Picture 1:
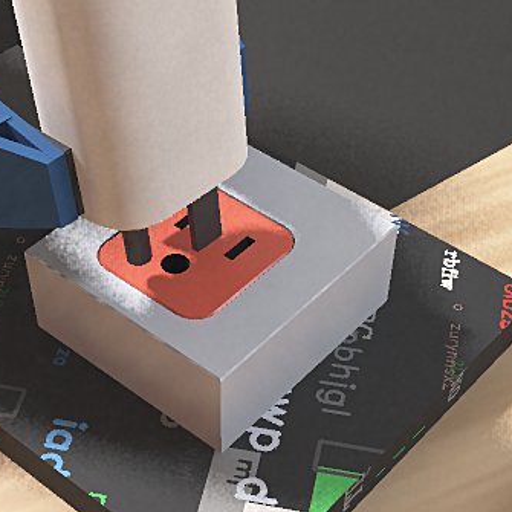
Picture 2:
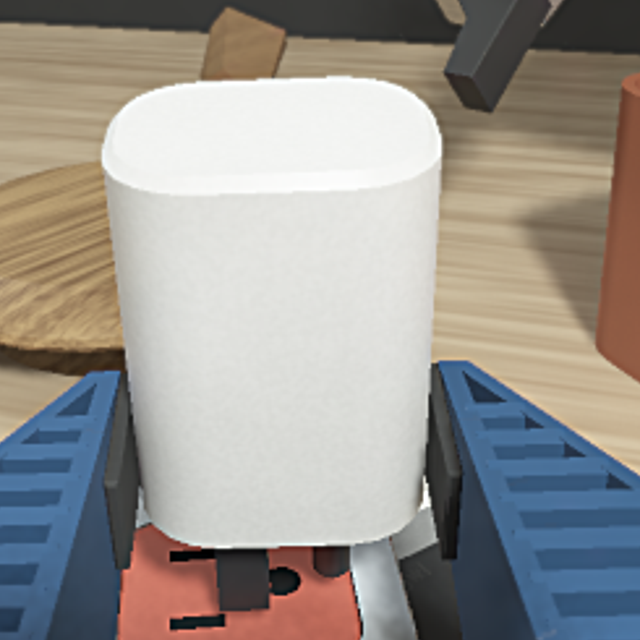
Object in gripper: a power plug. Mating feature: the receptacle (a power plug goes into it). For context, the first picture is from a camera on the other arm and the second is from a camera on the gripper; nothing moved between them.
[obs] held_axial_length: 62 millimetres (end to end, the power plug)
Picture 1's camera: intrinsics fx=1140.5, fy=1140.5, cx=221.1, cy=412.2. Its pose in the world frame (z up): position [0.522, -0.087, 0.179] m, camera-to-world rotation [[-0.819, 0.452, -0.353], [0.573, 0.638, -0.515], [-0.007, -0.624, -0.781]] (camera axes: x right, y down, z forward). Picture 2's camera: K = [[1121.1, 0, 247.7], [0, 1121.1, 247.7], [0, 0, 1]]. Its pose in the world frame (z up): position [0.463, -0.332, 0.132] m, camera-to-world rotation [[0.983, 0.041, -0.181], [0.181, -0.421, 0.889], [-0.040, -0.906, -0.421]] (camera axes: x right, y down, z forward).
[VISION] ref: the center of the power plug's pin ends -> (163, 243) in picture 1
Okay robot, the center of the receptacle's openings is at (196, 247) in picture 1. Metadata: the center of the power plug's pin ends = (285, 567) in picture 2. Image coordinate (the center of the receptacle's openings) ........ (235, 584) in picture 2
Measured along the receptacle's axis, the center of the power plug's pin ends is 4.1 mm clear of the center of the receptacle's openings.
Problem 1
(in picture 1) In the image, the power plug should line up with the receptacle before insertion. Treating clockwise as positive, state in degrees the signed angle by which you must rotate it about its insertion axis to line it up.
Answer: -4°
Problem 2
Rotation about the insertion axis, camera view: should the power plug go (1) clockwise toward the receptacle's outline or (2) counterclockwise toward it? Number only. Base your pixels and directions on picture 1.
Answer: 2
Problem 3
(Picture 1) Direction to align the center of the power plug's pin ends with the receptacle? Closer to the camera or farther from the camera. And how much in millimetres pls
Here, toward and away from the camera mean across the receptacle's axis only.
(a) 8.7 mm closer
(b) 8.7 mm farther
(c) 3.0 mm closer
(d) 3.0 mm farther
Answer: d
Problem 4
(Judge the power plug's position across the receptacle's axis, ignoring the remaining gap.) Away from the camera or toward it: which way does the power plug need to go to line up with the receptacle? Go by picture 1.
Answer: away
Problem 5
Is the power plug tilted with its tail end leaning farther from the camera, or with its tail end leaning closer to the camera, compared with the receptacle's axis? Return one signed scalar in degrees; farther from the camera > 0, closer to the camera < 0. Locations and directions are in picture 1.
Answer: +4
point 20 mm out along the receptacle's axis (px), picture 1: (193, 162)
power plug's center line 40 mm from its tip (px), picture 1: (133, 44)
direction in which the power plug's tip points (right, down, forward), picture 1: [0.08, 0.68, 0.73]
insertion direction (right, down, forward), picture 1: [0.01, 0.62, 0.78]
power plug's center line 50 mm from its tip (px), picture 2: (273, 229)
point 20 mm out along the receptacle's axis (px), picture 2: (228, 458)
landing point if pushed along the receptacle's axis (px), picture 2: (286, 592)
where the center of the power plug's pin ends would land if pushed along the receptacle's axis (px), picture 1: (164, 259)
